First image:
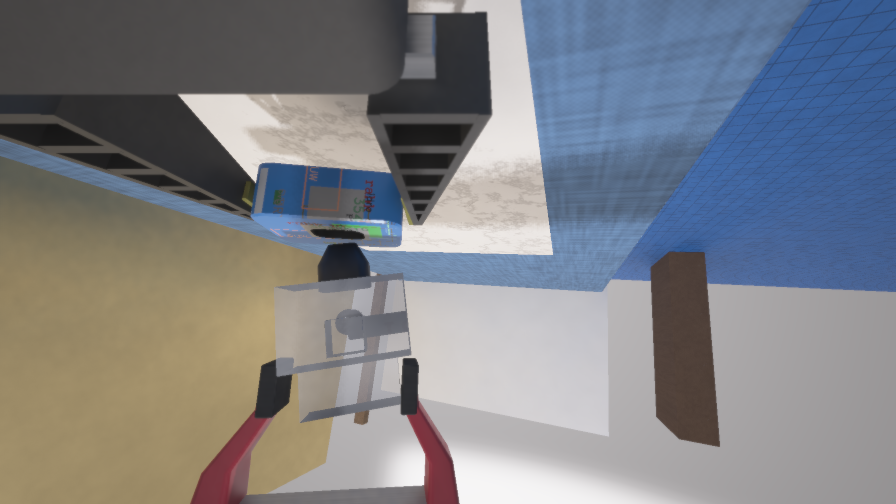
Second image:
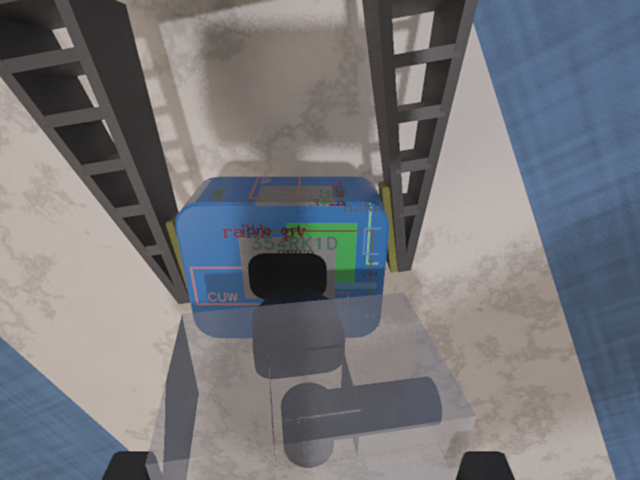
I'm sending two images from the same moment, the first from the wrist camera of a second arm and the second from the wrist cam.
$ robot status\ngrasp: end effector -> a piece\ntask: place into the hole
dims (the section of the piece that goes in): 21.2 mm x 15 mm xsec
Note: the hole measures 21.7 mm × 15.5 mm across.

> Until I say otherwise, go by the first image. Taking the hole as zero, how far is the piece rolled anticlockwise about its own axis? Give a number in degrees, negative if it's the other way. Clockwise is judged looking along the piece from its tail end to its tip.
0
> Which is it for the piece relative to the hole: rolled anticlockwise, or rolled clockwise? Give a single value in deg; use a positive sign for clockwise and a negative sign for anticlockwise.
0
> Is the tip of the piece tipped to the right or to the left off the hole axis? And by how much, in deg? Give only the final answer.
left, 9 degrees
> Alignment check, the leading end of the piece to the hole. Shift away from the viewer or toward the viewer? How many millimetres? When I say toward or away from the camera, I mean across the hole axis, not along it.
toward, 5.2 mm
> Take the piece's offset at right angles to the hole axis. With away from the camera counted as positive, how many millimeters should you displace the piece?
-5.2 mm
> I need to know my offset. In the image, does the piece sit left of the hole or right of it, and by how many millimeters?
Right of it, 2.2 mm
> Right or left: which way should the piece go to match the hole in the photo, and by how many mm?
Left, 2.2 mm
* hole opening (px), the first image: x=338, y=234
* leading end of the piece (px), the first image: x=343, y=245
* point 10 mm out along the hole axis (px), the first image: x=336, y=257
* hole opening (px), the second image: x=287, y=277
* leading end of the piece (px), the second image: x=292, y=301
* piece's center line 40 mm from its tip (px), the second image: x=312, y=432
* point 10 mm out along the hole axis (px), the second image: x=285, y=299
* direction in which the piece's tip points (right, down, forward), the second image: [-0.16, -0.47, 0.87]
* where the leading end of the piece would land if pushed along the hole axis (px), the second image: x=292, y=293
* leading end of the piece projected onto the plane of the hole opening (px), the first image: x=343, y=237
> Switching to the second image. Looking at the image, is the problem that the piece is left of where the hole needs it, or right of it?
It's right of it.
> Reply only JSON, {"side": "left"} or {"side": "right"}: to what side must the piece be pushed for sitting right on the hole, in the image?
{"side": "left"}
